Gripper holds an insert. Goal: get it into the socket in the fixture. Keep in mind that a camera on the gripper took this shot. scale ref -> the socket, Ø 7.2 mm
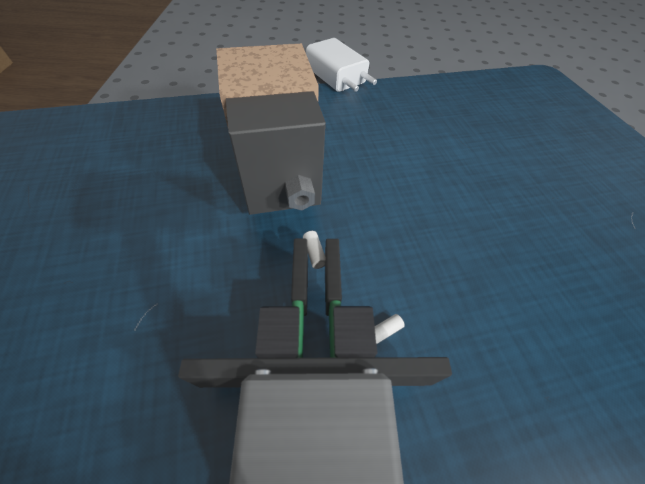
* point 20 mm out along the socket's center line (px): [310, 233]
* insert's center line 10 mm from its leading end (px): [315, 253]
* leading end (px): [309, 235]
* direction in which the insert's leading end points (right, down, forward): [-0.29, -0.78, 0.56]
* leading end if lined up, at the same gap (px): [309, 231]
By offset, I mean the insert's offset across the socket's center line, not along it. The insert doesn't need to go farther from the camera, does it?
No, it doesn't.
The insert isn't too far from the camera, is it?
Yes, it is.
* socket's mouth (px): [301, 200]
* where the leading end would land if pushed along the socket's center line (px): [302, 205]
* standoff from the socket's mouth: 19.0 mm
